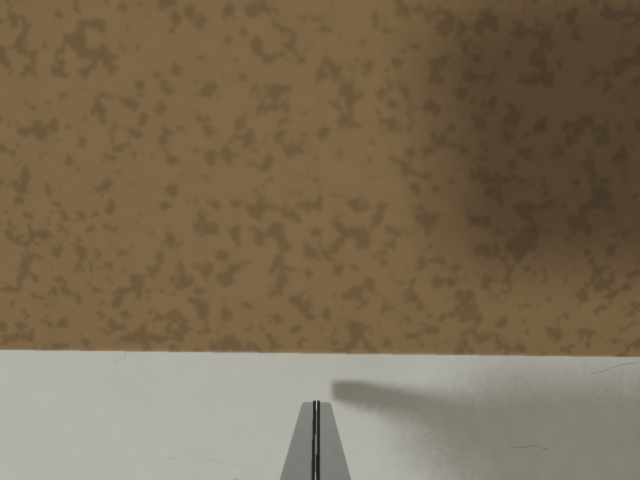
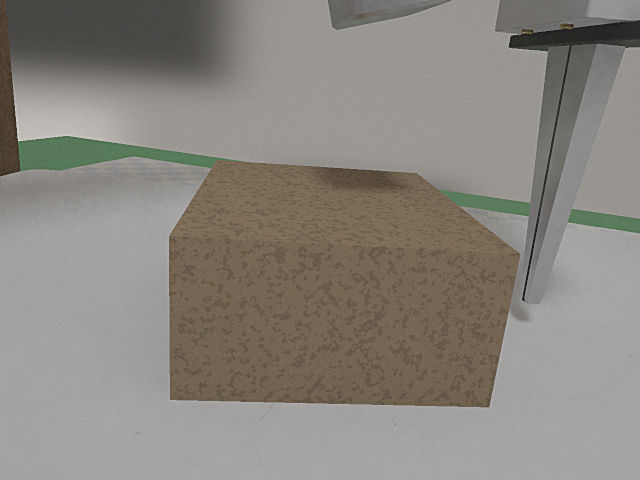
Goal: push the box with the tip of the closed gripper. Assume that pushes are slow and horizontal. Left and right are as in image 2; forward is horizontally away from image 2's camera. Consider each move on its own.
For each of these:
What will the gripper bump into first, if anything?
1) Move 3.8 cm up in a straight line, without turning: Nothing
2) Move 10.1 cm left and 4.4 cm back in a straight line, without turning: The box
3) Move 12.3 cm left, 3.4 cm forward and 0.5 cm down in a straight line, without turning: The box
